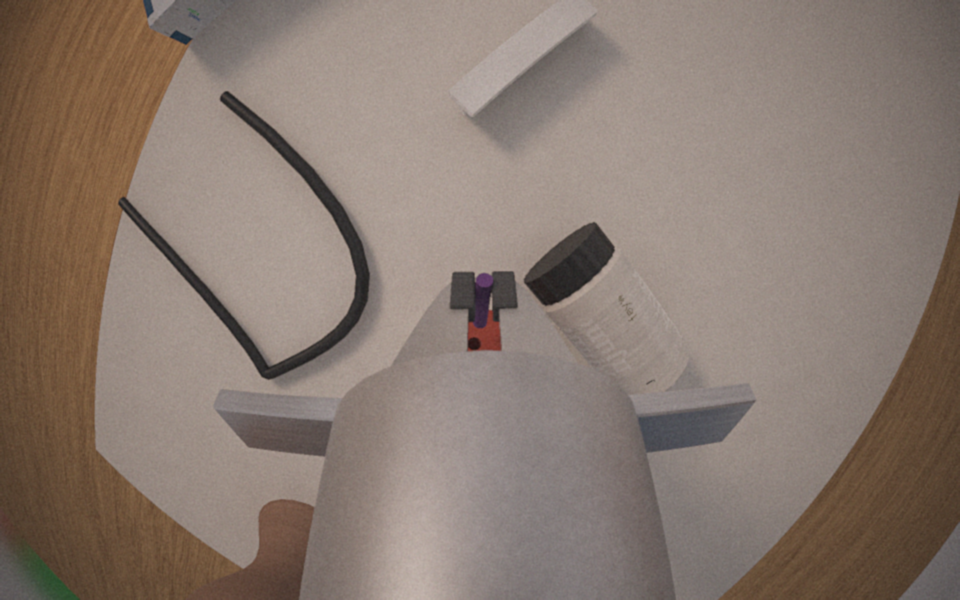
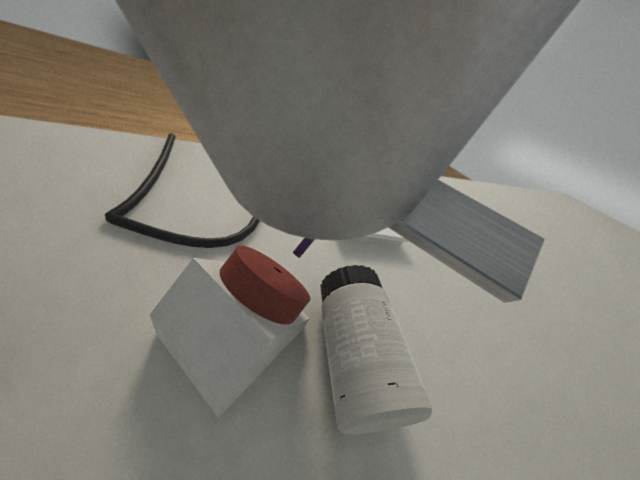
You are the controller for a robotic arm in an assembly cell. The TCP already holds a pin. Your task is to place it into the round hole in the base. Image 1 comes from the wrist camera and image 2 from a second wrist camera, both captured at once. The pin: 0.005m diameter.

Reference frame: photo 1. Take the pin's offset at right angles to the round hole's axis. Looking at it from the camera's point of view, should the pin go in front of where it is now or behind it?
front
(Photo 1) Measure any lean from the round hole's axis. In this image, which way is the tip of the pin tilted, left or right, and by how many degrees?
Left, 1.6 degrees
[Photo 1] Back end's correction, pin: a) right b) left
b
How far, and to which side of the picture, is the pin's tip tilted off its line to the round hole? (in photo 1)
1.6° to the left
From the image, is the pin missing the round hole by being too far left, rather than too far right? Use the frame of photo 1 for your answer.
No
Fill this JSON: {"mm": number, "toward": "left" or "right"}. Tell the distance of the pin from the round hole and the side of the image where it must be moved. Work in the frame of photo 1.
{"mm": 1.9, "toward": "left"}
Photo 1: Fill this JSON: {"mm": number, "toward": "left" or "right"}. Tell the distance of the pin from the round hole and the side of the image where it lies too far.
{"mm": 1.9, "toward": "right"}
